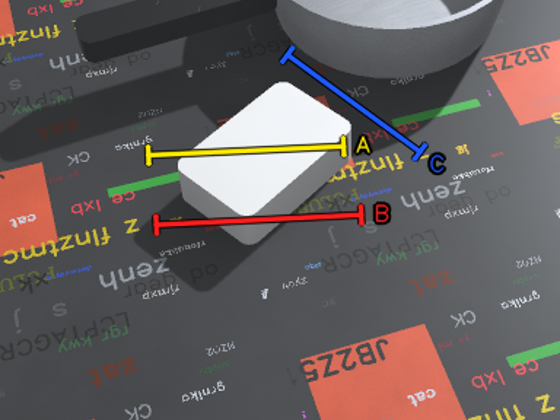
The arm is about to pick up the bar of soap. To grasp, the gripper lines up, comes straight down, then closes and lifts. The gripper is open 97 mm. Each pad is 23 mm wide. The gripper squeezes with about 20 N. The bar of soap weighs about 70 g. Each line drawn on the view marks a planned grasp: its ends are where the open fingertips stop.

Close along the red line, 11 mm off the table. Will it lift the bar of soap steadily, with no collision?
No
